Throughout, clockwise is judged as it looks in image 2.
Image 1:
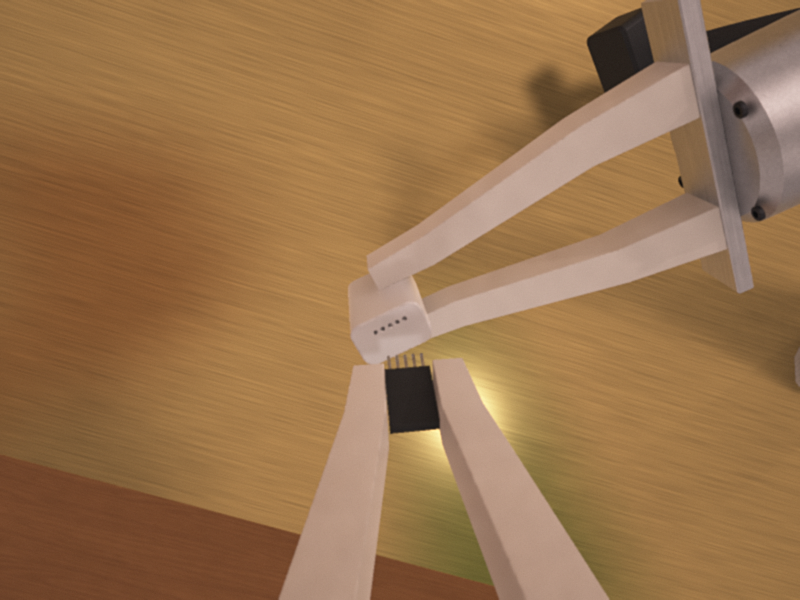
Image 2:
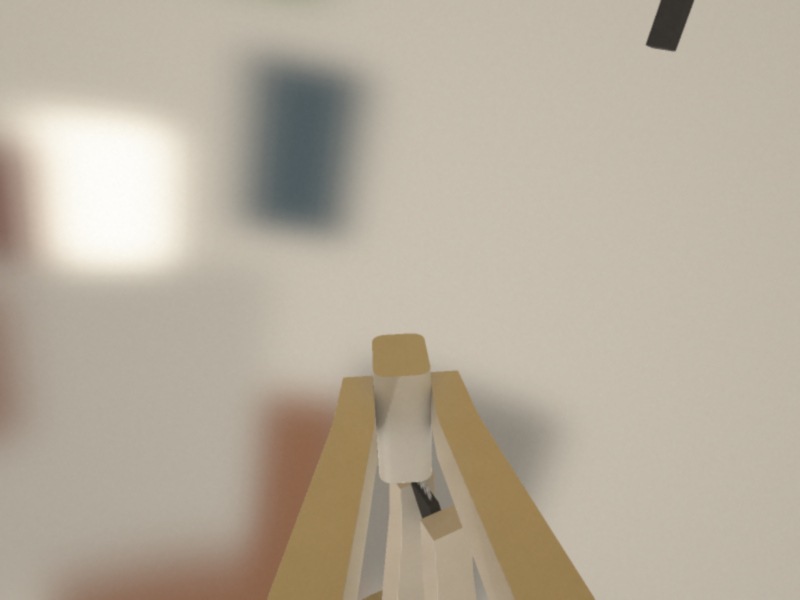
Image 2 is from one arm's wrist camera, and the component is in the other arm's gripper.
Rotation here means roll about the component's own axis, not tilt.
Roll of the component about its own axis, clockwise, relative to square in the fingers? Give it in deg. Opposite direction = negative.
-1
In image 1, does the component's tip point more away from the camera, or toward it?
away
